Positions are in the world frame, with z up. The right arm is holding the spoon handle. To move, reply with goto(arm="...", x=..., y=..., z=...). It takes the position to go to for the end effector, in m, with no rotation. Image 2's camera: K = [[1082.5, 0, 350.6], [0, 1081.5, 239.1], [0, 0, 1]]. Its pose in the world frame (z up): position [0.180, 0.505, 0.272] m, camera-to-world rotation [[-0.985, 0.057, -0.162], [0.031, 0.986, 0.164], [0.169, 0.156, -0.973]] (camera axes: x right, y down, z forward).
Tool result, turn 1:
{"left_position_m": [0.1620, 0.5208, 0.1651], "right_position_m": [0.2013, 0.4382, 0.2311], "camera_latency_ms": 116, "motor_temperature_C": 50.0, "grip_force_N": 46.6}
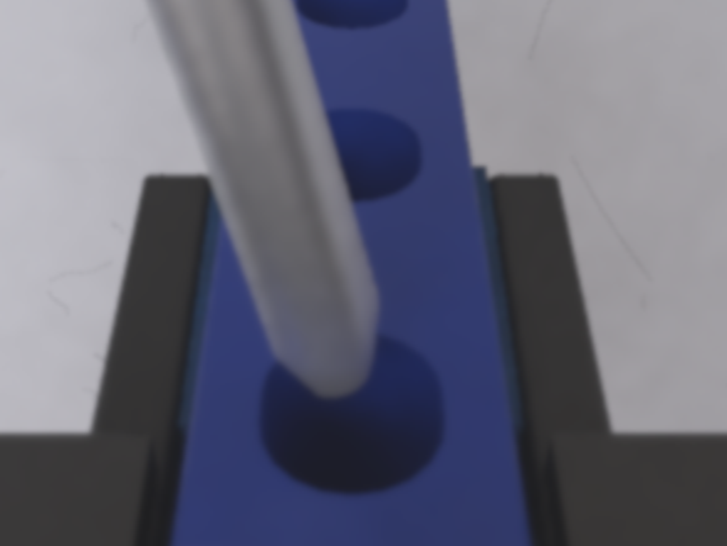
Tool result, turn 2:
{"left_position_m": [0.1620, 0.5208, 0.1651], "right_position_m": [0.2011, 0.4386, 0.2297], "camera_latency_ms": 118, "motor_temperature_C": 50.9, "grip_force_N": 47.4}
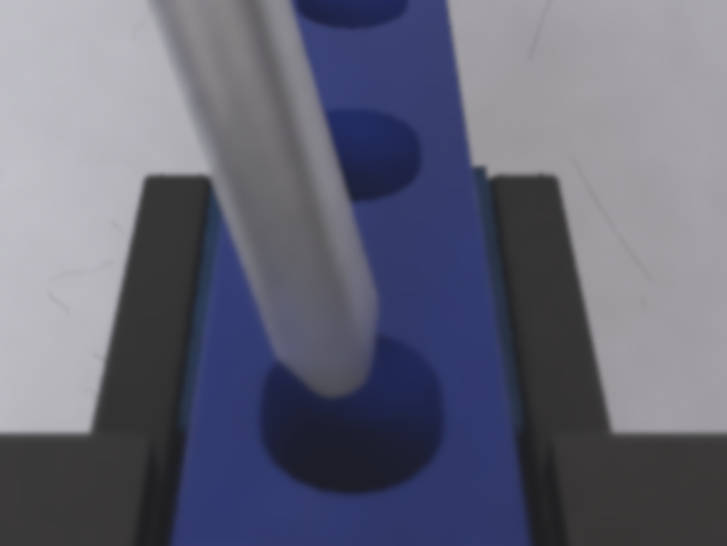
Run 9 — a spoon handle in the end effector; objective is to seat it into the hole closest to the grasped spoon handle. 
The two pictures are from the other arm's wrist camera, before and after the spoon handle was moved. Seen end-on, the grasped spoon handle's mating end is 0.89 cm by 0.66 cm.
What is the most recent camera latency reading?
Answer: 118 ms
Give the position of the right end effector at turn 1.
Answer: [0.2013, 0.4382, 0.2311]
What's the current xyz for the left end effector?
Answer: [0.1620, 0.5208, 0.1651]
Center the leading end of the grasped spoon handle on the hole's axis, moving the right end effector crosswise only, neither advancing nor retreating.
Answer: goto(arm="right", x=0.2007, y=0.4396, z=0.2315)
